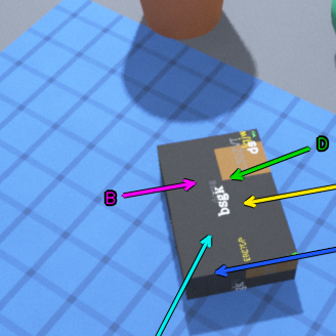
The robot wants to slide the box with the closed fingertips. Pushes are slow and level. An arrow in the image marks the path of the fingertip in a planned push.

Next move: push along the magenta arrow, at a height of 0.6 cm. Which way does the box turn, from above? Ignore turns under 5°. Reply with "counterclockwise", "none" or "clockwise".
clockwise
